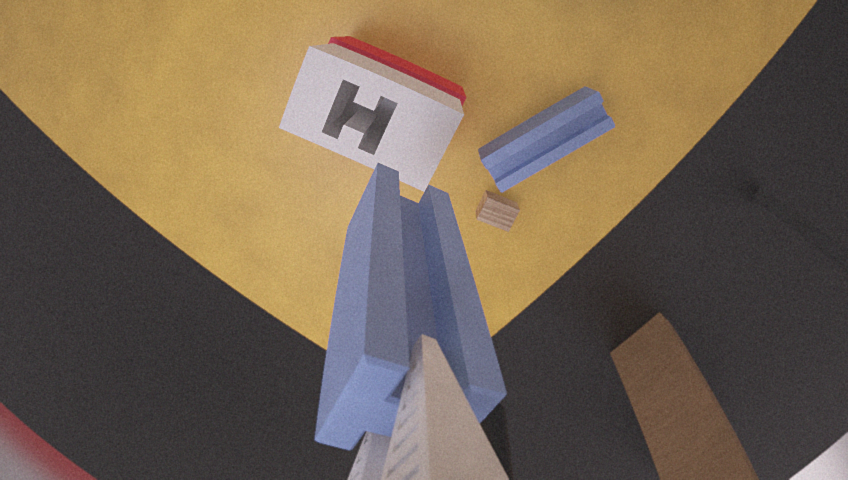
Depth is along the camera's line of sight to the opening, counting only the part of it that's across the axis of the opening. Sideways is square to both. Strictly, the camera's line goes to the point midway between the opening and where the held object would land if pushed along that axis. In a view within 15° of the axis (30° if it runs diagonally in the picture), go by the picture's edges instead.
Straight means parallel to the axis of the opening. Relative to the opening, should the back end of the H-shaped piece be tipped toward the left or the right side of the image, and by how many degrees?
Toward the left side, 7 degrees
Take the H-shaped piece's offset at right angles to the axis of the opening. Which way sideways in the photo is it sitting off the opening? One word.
right
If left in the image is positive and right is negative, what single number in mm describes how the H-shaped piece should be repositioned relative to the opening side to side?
+40 mm
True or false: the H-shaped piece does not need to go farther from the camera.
True
